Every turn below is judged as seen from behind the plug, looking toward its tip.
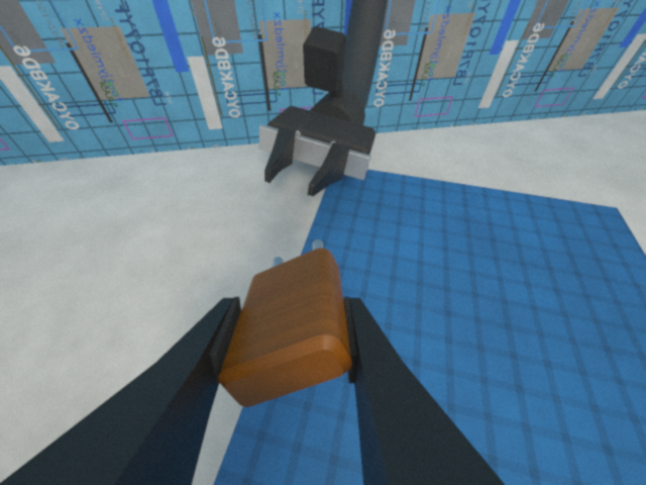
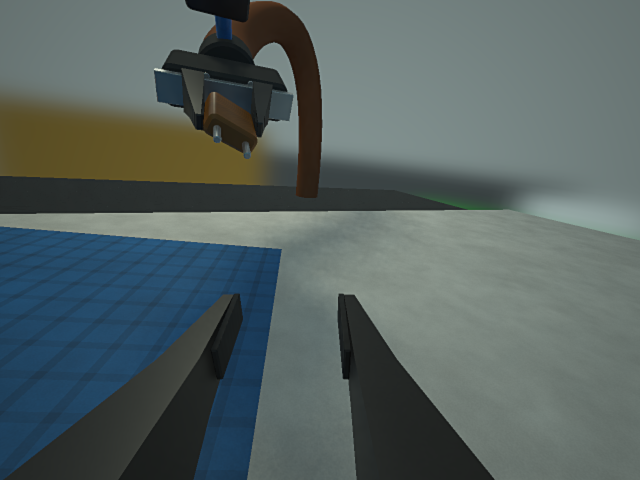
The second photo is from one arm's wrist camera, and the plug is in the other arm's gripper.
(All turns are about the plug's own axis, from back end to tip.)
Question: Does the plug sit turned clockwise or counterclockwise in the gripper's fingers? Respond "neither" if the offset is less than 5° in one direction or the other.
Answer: counterclockwise
